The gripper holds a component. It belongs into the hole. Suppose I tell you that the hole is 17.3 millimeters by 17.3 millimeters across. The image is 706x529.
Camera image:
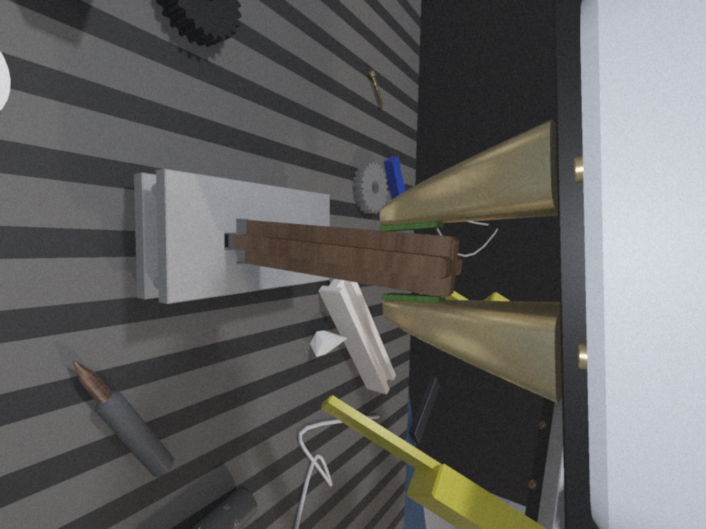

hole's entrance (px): (243, 241)
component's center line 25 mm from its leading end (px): (298, 247)
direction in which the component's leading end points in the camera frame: [-0.85, -0.11, 0.52]
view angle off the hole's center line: 40°
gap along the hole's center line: 3.6 mm
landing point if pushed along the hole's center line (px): (243, 241)
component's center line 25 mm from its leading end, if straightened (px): (296, 242)
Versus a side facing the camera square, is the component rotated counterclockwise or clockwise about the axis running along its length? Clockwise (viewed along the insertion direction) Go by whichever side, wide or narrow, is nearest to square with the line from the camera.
counterclockwise
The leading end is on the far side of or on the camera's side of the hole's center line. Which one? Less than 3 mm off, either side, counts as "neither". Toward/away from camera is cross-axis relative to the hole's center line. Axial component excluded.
neither
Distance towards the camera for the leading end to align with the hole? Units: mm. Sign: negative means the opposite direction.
0.0
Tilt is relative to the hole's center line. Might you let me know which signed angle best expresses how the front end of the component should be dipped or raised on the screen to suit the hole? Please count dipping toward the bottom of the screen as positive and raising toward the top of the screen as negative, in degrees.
+4°
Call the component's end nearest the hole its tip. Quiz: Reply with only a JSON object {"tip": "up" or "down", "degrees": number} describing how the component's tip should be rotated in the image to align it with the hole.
{"tip": "down", "degrees": 4}
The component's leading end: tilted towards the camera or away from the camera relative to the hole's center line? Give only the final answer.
towards
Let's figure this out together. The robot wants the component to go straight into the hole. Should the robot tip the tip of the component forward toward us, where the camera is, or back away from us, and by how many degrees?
Back away from us, 3 degrees.
